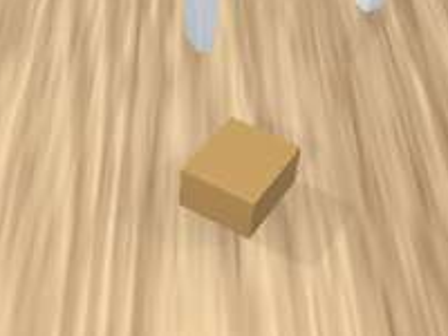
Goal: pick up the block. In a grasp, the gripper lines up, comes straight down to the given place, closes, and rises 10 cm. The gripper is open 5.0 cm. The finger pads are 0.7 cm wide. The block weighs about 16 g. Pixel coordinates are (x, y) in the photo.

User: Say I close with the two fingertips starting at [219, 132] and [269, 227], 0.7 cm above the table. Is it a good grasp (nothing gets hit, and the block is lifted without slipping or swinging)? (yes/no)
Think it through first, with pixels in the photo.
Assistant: Way in: clear.
The fingers overlap it by 1.0 cm from their tips.
Width at the pads: 4.2 cm
Once gripped, the pads press on it about 10° from head-on.
Weight: about 16 g
Center of mass: [239, 175], 0.3 cm horizontally from the middle of where it's gripped
The pads can hold that.
Answer: yes
